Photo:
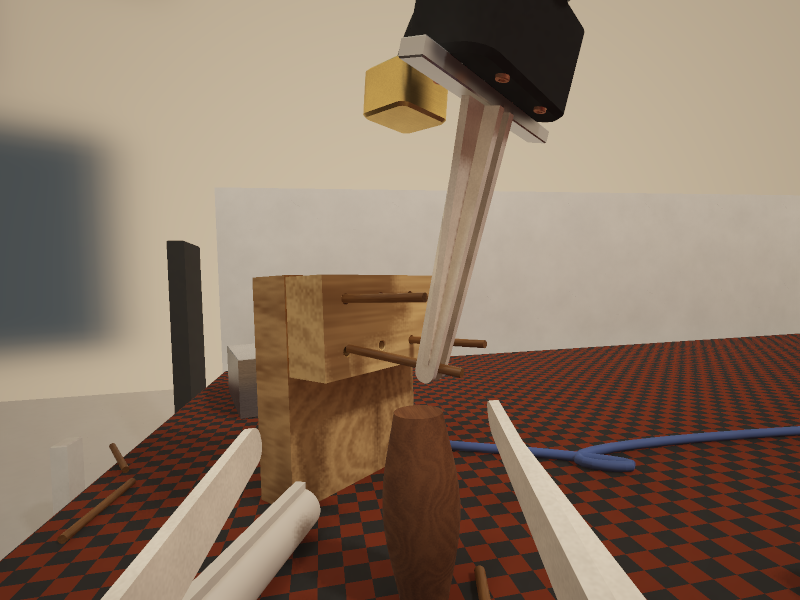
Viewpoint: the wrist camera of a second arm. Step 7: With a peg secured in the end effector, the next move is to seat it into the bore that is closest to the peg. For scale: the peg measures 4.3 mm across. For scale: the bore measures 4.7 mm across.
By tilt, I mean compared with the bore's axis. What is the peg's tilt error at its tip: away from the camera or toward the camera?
The tip is off by 7° toward the camera.
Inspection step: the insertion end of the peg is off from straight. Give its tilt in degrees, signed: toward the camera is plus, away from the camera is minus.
7°
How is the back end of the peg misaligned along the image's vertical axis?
Tilted down
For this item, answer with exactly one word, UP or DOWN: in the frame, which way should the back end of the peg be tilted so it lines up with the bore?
UP
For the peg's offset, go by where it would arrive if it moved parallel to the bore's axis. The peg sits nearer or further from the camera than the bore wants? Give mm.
Nearer, 1 mm.
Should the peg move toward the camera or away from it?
away
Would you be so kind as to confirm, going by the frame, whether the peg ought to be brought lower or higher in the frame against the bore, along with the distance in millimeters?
Lower, 2 mm
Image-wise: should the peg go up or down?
Down
